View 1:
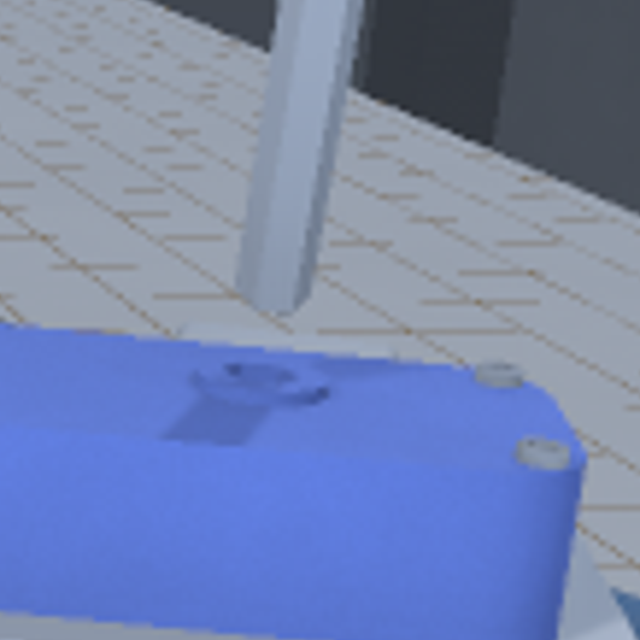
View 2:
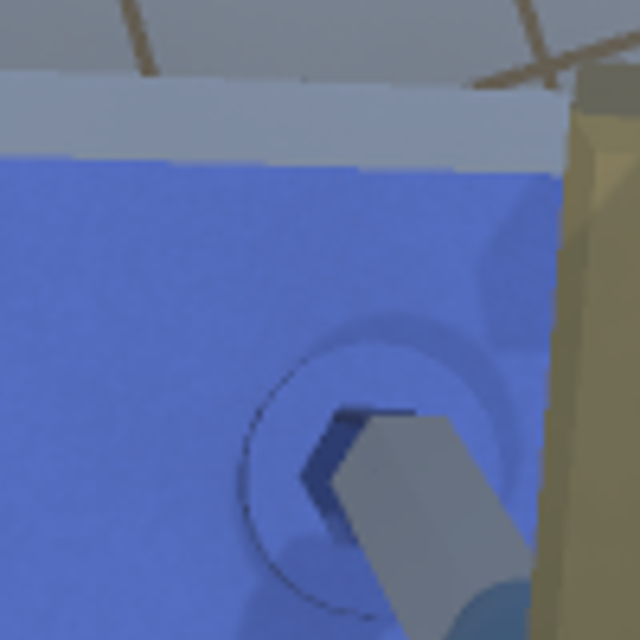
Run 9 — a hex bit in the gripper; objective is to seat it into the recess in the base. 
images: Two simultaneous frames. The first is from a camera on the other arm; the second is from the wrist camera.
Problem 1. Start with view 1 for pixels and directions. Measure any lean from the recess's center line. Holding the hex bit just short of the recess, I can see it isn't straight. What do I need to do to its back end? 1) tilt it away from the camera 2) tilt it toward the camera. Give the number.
1
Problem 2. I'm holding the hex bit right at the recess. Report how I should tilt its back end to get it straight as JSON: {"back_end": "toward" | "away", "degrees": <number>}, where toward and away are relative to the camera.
{"back_end": "away", "degrees": 21}
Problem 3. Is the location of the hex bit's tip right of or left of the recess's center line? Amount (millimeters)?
0 mm
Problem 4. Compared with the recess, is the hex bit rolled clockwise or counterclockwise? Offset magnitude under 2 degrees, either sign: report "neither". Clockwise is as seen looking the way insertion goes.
neither
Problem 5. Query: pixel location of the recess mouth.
(261, 373)
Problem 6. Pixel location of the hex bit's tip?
(271, 295)
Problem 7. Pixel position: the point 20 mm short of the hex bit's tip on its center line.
(298, 138)
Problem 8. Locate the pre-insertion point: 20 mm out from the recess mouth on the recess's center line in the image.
(283, 195)
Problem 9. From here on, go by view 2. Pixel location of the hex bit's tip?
(403, 479)
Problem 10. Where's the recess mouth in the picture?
(374, 476)
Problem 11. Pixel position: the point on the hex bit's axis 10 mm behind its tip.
(435, 536)
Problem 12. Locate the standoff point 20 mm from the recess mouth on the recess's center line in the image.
(441, 446)
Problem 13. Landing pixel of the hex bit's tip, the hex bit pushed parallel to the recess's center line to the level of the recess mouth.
(374, 491)
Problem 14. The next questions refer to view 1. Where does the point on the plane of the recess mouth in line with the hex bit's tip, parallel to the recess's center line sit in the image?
(261, 374)
